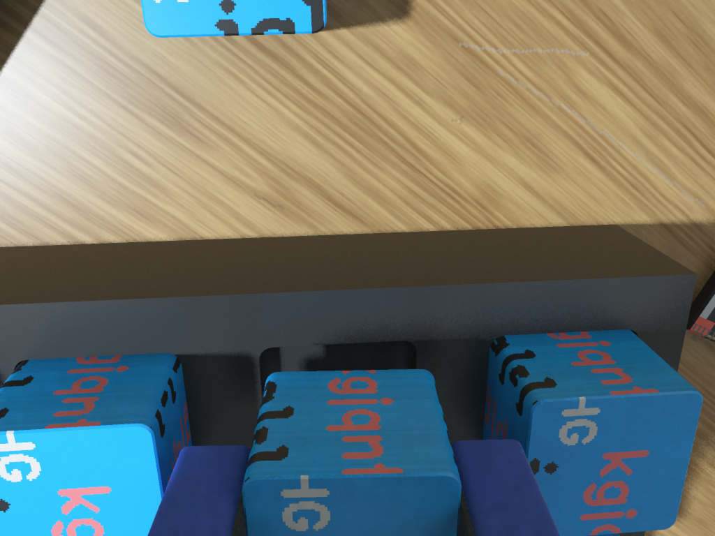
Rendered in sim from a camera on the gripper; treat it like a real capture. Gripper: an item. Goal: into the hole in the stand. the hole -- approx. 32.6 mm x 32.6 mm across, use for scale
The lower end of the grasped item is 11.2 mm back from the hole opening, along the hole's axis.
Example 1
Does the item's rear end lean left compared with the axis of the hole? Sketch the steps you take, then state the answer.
Leading end at [351, 440]
20 mm back along its center line: [352, 514]
If it were straight, that would be at [360, 513]
The difference has a component of 8.0 px left
At about 5.99 px/mm, that's 8.0 / 5.99 = 1.3 mm
Its rear end leans asin(1.3 / 20) = 4° that way, so its leading end points right
Final answer: Yes
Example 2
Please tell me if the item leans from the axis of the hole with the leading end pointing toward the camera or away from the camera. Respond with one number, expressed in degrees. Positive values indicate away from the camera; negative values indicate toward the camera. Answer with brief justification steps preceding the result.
Leading end at [351, 440]
20 mm back along its center line: [352, 514]
If it were straight, that would be at [360, 513]
The difference has a component of 0.8 px toward the camera
At about 4.7 px/mm, that's 0.8 / 4.7 = 0.2 mm
Its rear end leans asin(0.2 / 20) = 1° that way, so its leading end points away from the camera
Final answer: 1
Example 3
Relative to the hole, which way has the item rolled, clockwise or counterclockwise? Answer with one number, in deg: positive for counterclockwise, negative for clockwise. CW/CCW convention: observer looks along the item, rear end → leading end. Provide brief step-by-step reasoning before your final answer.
Across its leading end, its midline runs from [270, 441] to [431, 438]
Matched to the hole, that would run from [270, 441] to [431, 438]
So it's rolled about 0°
Final answer: 0
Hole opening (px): [340, 411]
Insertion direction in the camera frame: [-0.09, -0.36, 0.93]
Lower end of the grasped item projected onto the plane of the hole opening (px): [347, 407]
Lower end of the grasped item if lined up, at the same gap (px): [343, 444]
